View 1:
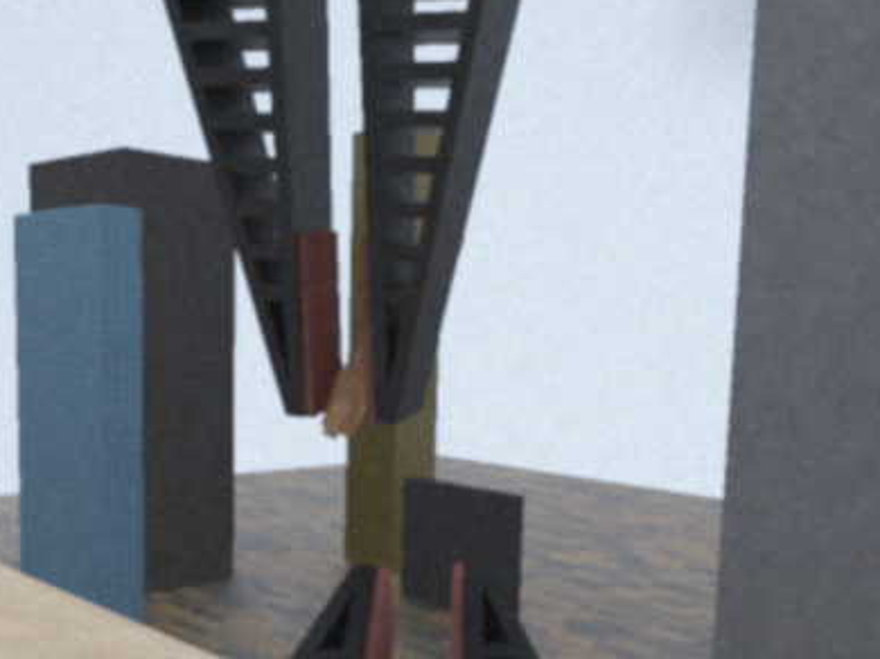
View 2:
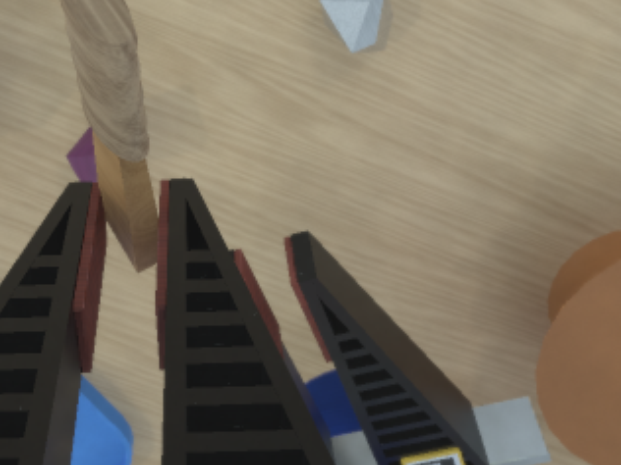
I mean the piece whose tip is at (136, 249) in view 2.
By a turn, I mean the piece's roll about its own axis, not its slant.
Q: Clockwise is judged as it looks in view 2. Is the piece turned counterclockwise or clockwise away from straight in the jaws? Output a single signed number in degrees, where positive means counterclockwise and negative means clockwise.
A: 28.8

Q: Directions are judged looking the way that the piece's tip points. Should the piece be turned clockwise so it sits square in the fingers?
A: Yes

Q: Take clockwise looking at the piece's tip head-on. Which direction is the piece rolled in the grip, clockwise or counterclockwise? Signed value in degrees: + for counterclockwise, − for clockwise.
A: -28.8
